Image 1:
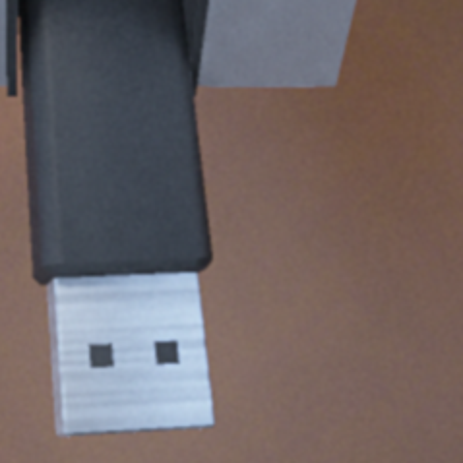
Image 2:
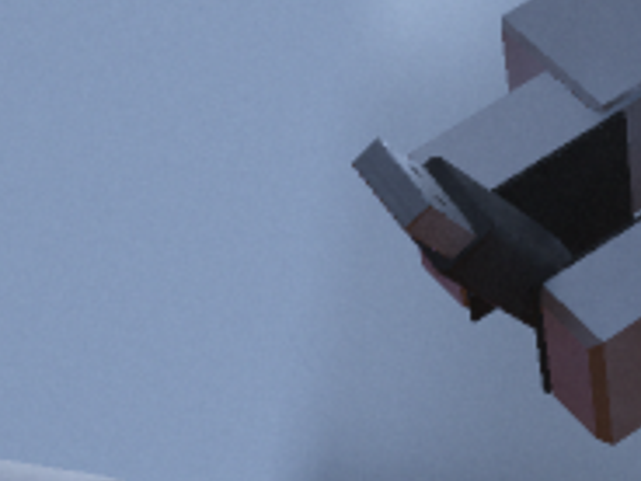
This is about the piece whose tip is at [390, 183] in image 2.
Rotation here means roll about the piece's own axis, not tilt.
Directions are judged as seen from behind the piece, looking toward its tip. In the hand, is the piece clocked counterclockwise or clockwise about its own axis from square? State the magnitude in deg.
7° counterclockwise

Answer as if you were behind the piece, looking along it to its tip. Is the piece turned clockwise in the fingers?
no

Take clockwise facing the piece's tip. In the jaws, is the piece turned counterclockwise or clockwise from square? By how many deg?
7° clockwise

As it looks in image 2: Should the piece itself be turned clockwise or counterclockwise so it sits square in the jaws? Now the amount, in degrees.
7° counterclockwise

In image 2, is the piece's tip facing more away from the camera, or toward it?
toward
